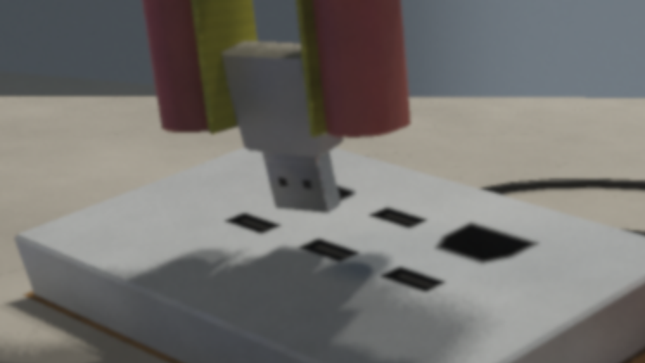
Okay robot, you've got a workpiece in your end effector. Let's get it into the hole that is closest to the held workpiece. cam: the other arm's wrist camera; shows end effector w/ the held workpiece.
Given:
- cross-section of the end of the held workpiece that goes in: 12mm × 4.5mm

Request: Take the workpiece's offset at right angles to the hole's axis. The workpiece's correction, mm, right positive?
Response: 1.9 mm
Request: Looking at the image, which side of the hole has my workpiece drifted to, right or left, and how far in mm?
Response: Left, 1.9 mm
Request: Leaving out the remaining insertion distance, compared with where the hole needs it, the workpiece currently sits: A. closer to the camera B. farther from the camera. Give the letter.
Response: B
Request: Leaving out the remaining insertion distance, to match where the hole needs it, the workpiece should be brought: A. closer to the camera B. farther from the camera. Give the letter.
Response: A
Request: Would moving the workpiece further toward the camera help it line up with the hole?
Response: Yes
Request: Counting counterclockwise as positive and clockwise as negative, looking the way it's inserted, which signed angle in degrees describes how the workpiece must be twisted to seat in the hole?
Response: -19°
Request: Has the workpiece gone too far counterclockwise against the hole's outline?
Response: Yes
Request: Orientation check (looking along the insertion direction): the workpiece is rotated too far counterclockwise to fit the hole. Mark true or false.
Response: True
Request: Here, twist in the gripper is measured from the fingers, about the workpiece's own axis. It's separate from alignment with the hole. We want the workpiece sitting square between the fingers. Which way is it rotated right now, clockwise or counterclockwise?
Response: Right now it's rotated clockwise, by 9°.
